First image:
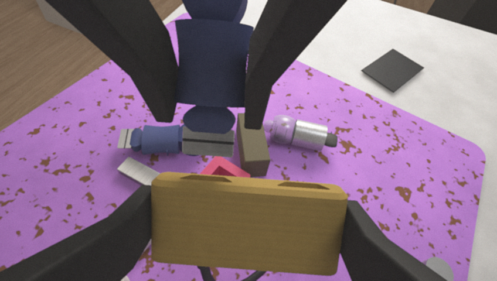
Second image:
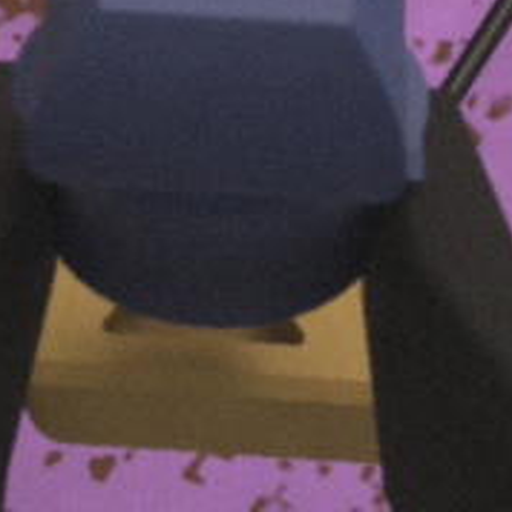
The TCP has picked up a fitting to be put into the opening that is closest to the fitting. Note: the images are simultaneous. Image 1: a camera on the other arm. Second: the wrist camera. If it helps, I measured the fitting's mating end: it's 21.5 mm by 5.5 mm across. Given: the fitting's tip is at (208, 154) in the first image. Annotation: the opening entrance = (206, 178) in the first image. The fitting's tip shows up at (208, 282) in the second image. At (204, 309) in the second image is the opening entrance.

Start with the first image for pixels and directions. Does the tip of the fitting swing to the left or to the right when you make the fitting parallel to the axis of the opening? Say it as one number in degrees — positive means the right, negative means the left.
0
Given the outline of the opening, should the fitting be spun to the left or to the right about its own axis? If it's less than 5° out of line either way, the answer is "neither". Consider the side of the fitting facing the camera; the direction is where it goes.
neither
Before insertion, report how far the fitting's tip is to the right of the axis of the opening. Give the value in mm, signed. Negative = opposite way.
0.3
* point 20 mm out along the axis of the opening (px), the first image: (208, 133)
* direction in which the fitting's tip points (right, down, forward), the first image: [-0.07, 0.98, 0.20]
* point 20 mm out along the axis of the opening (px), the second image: (206, 256)
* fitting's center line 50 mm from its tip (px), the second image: (219, 98)
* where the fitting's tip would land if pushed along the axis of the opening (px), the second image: (207, 310)
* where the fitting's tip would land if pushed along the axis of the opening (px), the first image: (207, 178)
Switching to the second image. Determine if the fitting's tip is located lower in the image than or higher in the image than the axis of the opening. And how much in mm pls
0.0 mm
